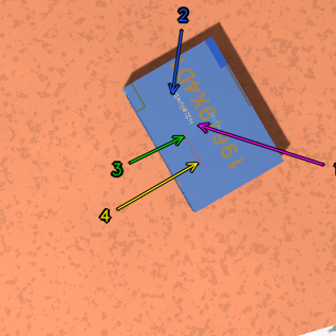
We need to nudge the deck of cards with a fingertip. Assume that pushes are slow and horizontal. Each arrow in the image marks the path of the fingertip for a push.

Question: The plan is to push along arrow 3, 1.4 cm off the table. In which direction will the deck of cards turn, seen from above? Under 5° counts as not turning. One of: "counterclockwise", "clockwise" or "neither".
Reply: neither
